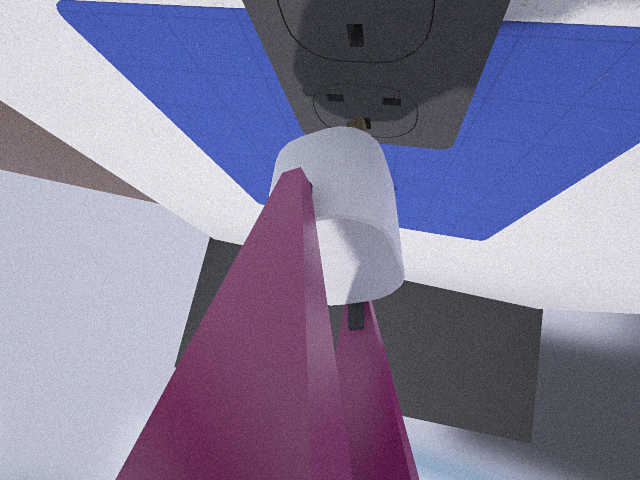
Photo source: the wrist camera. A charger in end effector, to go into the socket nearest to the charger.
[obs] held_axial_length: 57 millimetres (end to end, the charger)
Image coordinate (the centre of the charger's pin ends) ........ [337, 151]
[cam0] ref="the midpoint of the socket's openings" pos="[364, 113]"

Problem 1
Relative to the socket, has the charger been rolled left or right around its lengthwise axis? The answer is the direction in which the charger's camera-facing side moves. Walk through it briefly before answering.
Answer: Across its tip, its midline runs from [305, 160] to [371, 140]
Matched to the socket, that would run from [302, 153] to [372, 148]
So it's rolled about 15° left
Answer: Left
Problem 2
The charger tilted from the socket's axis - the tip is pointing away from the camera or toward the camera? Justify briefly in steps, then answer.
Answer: If it were straight, the charger would be seen about 65° from end-on
It's seen about 37° from end-on
Its tail end leans 65 - 37 = 28° toward the camera, so its tip points away from the camera
Answer: Away
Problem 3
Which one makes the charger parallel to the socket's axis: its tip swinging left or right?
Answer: Right
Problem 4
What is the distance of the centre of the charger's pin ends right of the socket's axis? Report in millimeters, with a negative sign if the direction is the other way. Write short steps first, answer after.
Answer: Tip at [337, 151], socket at [364, 113]
Gap along the axis ≈ 18.5 mm
Pushed straight in, it lands at [345, 109]
Its miss has a component of 18.8 px left
Scale that way ≈ 2.43 px/mm
Offset = 18.8 / 2.43 = 7.7 mm
Answer: -7.7
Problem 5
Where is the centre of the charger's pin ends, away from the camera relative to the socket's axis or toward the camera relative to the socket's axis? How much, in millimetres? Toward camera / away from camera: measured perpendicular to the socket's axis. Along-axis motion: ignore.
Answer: Toward, 0.1 mm
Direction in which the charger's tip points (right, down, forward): [0.05, -0.78, 0.62]
